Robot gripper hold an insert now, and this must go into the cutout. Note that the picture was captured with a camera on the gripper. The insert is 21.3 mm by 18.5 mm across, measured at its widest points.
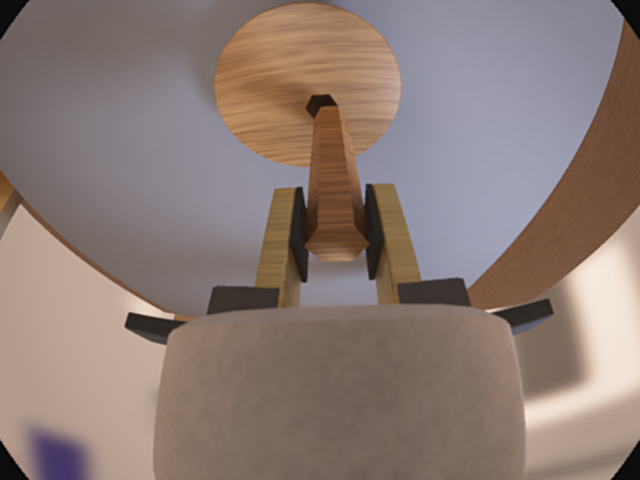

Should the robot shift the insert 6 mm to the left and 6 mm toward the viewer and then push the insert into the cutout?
No. Swing the insert's back end 4° away from the viewer, pivoting on its tip. Then make that move, and guide it straight in.
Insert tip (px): [330, 119]
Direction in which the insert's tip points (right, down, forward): [0.01, -0.79, 0.62]
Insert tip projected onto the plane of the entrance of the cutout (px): [330, 116]
